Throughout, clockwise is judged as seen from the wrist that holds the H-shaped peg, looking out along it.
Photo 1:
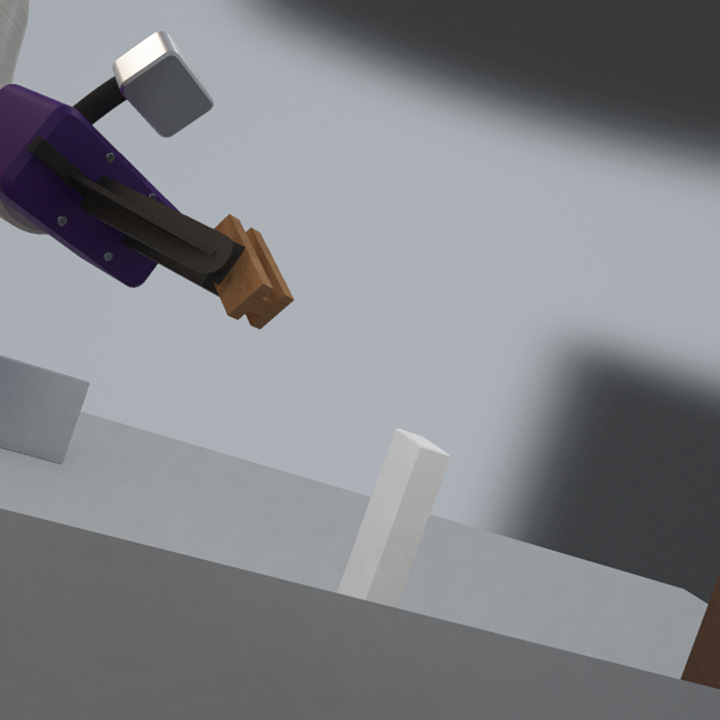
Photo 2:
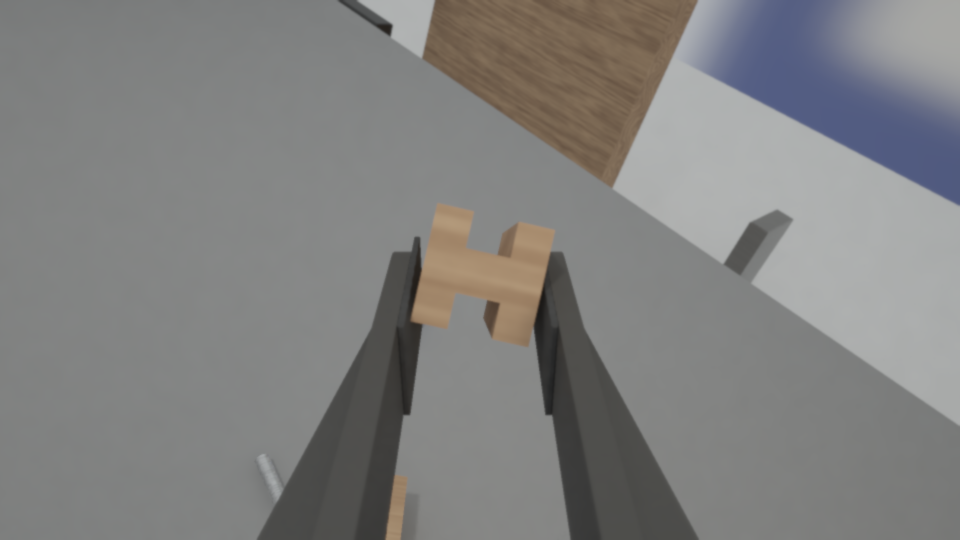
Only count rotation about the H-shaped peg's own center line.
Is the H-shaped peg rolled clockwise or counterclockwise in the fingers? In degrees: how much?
Clockwise, 13°
